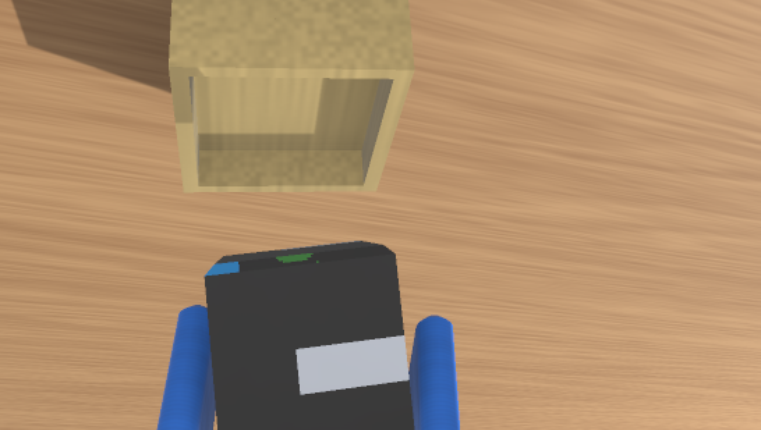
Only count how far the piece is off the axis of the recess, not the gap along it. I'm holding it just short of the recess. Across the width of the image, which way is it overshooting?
To the right.
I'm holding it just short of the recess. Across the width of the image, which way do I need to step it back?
To the left.
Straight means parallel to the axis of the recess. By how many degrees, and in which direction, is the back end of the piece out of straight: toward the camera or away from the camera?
21°, away from the camera
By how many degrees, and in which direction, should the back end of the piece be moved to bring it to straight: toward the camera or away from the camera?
21°, toward the camera
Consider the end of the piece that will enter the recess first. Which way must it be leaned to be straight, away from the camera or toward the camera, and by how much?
Away from the camera, 21°
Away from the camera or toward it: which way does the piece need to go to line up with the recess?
away
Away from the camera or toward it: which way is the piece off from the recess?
toward
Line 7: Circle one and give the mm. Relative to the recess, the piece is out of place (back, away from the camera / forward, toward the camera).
Forward, toward the camera, 4.3 mm
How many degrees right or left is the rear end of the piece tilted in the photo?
5° right.
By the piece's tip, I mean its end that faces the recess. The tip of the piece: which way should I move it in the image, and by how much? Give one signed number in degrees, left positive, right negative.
-5°
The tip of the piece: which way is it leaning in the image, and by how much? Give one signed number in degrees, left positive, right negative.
5°
